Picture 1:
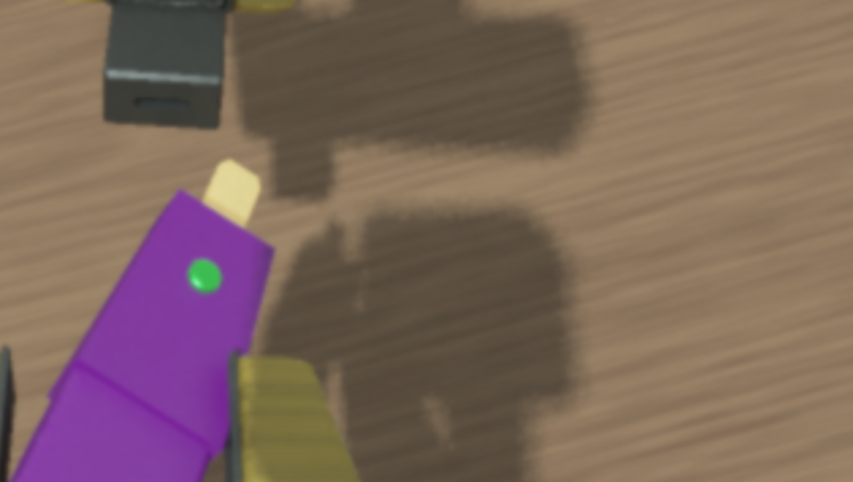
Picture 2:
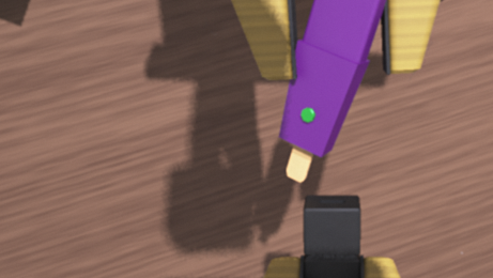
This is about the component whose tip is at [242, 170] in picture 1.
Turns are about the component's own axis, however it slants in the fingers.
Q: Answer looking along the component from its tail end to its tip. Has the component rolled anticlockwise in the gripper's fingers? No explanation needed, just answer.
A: No

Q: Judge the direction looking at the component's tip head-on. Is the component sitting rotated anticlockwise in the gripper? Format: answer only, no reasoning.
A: Yes

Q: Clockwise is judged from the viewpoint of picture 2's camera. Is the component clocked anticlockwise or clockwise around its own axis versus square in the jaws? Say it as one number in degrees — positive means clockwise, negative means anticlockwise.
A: +24
